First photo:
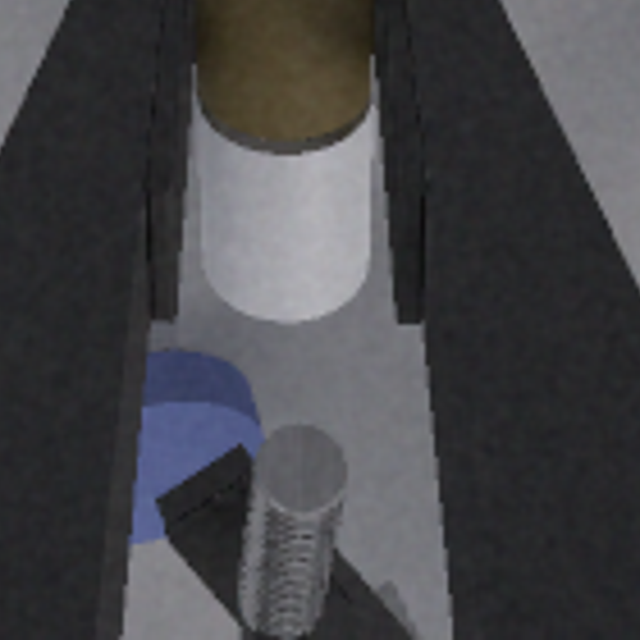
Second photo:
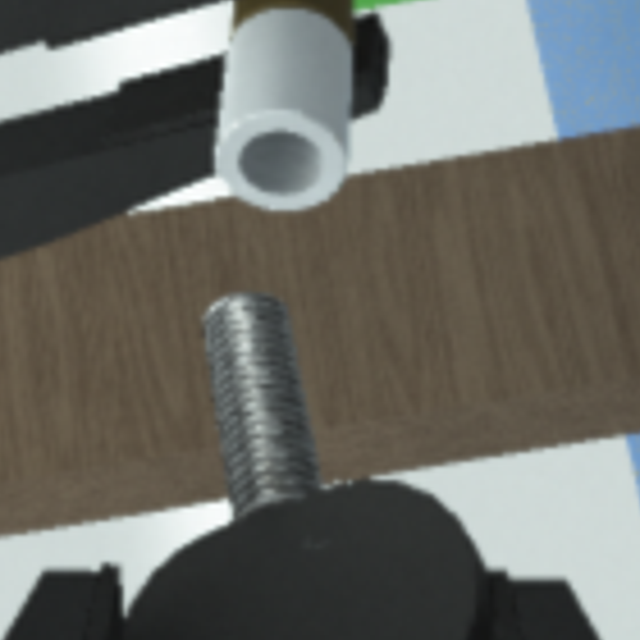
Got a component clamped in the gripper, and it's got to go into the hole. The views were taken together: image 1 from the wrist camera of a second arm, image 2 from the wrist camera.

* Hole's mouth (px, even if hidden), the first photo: (285, 257)
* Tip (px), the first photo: (301, 467)
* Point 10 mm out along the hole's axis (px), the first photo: (286, 331)
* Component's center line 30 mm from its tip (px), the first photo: (278, 605)
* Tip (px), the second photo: (245, 319)
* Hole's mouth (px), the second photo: (281, 163)
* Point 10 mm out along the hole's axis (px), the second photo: (276, 219)
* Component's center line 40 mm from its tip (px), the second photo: (300, 628)
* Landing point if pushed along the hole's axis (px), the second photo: (260, 158)
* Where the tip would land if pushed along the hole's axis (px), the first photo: (302, 274)

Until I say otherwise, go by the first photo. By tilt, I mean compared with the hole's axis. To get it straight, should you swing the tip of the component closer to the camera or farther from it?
farther

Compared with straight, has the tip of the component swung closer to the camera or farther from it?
closer
